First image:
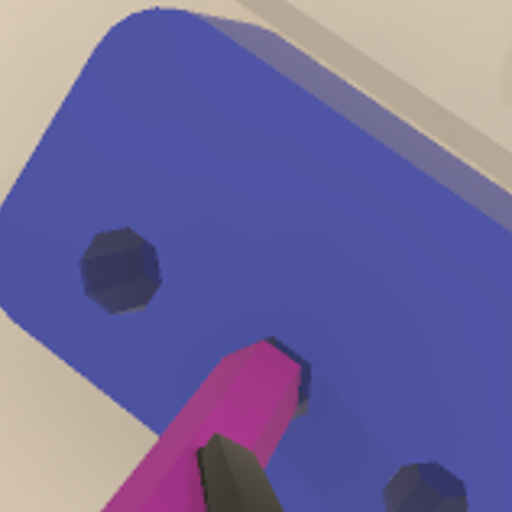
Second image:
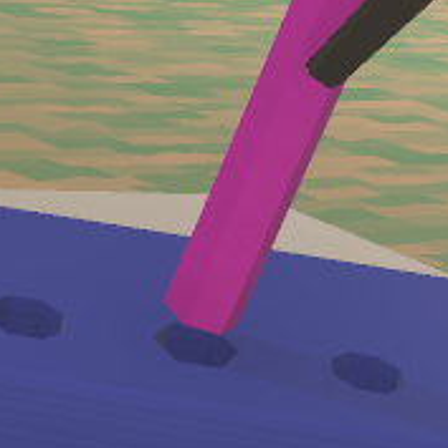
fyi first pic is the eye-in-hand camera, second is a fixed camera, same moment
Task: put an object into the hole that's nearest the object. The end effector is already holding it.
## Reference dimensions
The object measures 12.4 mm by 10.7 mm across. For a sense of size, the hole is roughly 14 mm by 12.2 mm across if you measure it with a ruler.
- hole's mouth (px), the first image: (267, 383)
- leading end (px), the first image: (260, 382)
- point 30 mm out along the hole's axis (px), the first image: (203, 424)
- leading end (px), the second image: (200, 312)
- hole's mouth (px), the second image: (195, 344)
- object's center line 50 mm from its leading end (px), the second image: (317, 43)
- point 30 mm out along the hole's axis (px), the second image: (237, 182)
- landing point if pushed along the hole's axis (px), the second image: (193, 340)
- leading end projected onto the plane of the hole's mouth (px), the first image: (270, 376)
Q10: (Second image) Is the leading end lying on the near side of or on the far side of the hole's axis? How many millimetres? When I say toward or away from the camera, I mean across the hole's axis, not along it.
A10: far side, 1 mm
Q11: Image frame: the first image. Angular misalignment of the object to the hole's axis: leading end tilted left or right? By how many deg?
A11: left, 6 degrees
